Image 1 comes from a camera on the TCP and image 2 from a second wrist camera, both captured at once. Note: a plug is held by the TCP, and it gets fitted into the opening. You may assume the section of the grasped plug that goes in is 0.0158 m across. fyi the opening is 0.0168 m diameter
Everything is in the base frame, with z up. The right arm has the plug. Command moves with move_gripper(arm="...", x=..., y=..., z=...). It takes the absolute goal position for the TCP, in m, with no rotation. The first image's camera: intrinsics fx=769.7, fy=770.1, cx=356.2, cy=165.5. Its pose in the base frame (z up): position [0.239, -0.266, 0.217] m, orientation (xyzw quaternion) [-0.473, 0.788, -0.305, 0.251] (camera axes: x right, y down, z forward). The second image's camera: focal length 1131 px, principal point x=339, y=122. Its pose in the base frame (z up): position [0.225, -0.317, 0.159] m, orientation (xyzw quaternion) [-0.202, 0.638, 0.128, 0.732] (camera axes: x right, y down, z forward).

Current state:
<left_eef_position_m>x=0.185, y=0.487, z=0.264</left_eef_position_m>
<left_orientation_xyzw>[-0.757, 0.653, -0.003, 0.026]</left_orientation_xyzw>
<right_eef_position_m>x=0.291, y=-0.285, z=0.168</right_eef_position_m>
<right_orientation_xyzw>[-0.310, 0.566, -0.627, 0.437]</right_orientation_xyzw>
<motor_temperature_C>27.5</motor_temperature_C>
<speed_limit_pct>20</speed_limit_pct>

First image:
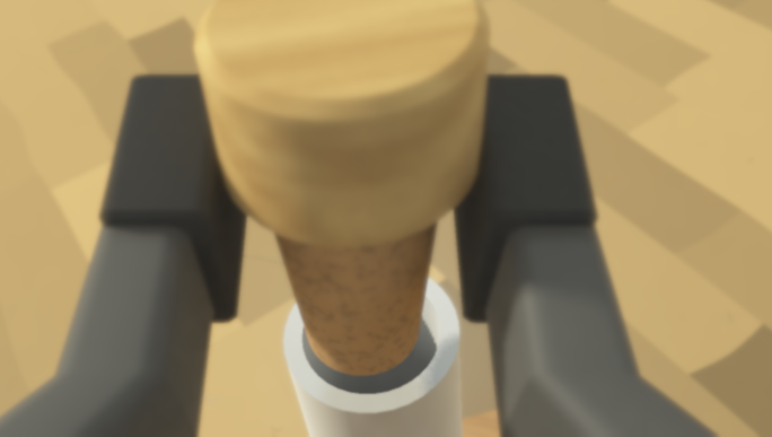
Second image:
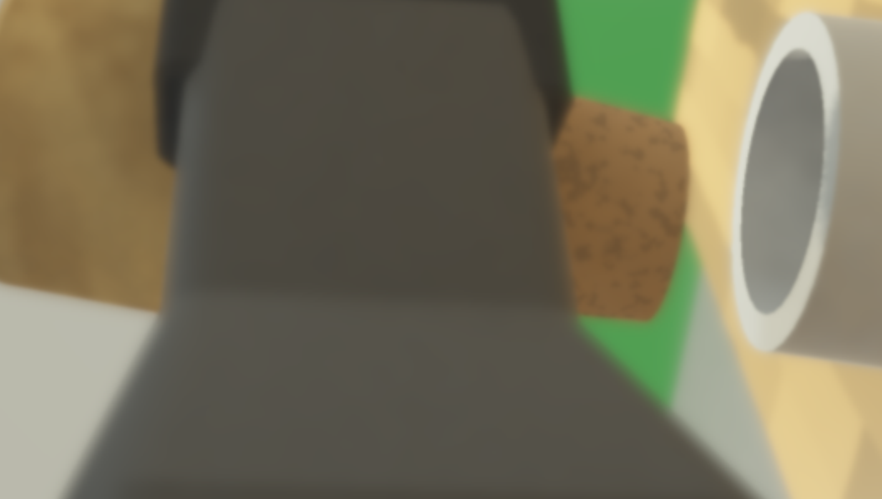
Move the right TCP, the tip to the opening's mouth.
move_gripper(arm="right", x=0.295, y=-0.287, z=0.161)
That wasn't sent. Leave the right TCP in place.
move_gripper(arm="right", x=0.291, y=-0.285, z=0.168)
